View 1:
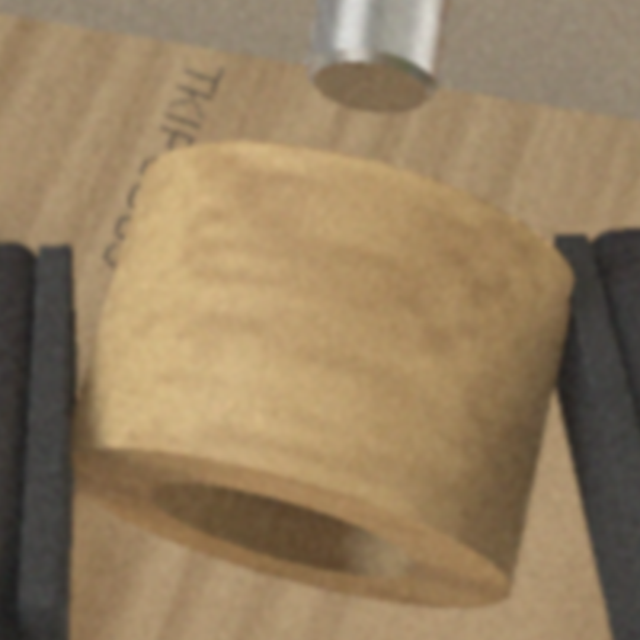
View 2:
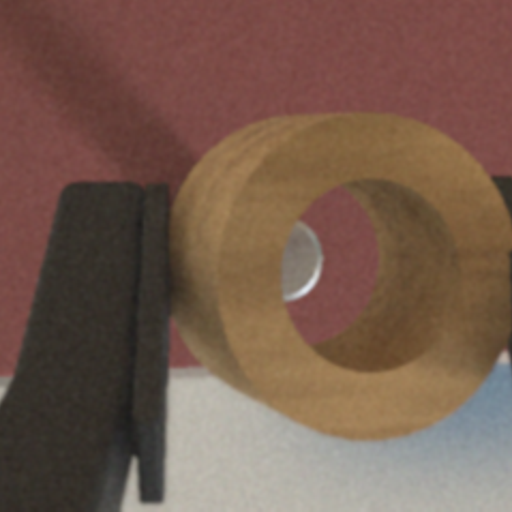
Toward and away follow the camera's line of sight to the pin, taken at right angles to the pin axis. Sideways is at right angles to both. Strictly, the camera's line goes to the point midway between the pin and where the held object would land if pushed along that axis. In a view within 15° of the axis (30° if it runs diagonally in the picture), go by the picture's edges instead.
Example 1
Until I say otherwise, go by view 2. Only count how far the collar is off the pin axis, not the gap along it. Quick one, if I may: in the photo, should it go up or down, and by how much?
Down, 1 mm
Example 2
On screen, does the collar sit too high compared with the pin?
Yes
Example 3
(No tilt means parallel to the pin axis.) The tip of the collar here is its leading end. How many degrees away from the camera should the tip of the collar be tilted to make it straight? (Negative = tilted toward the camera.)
2°
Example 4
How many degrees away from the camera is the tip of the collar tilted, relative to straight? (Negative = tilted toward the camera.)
-2°
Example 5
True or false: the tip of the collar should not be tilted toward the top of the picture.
False
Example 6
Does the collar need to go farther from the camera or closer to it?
Farther from the camera, by 1 mm.
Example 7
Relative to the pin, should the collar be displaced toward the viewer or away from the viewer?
Away from the viewer
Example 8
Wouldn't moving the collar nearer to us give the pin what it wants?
No
